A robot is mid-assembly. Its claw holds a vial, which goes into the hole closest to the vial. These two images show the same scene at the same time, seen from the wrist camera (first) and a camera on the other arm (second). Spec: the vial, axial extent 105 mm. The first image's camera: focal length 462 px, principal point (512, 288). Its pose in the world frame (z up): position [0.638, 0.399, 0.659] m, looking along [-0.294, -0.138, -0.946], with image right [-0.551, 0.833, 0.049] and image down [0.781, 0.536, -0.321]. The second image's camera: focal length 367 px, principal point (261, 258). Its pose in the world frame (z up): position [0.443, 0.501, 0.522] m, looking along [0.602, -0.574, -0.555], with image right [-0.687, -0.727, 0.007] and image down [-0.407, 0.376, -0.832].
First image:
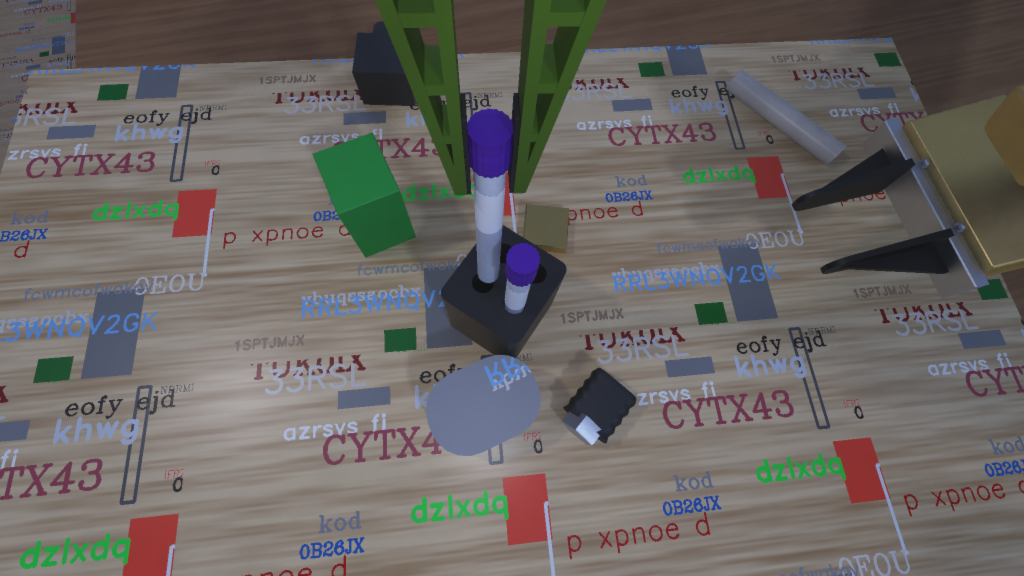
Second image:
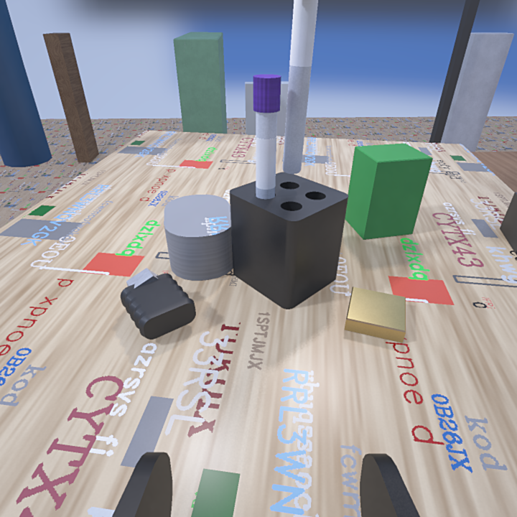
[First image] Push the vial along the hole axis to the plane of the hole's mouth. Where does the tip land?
(488, 280)
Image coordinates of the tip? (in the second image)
(291, 170)
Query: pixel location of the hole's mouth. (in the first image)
(482, 282)
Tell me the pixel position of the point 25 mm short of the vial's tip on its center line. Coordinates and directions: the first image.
(488, 251)
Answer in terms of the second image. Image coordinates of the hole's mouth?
(289, 185)
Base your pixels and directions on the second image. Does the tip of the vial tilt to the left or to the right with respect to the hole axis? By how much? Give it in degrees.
2° left
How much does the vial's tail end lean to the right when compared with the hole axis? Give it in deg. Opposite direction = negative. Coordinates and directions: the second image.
2
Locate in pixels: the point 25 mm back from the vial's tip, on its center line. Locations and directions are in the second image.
(295, 124)
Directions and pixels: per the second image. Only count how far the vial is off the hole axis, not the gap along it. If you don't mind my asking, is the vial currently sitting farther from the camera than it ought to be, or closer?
closer
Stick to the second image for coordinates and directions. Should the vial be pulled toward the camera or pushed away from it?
pushed
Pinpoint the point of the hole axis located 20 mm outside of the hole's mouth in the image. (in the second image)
(291, 150)
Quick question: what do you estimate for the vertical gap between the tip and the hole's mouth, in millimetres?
9.8
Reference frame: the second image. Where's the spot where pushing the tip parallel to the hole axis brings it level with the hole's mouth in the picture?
(290, 187)
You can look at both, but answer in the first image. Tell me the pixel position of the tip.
(488, 273)
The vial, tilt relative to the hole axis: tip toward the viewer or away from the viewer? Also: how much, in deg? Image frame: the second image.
0°
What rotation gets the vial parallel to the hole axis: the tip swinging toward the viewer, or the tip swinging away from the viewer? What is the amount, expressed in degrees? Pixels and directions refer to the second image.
0°
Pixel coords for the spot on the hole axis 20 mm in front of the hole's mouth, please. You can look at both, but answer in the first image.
(482, 268)
